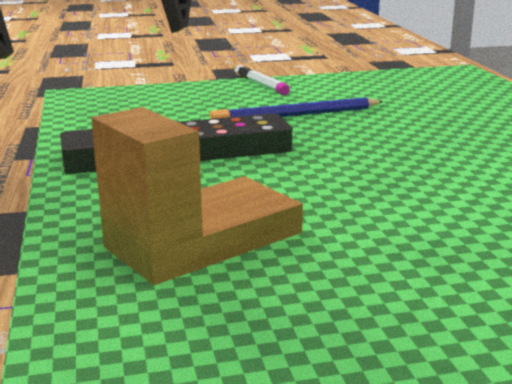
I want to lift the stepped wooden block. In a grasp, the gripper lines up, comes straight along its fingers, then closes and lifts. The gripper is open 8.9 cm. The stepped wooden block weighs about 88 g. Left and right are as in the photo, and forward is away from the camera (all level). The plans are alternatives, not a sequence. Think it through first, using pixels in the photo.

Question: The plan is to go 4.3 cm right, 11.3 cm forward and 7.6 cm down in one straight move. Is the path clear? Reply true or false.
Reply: Path of the gripper's tip: (99, 41) to (209, 123)
Height above the table: 10.1 cm to 2.5 cm
Nothing is in the way.
Answer: true

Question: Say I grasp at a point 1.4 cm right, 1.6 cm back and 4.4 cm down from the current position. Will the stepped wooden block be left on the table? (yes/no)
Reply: Open fingertips: (44, 162) and (203, 122)
Their height above the table: 5.6 cm
Way in: clear.
The fingers overlap it by 1.5 cm from their tips.
Width at the pads: 2.7 cm
Once gripped, the pads press on it head-on.
Weight: about 88 g
Center of mass: (177, 202)
The pads can hold that.
Answer: no
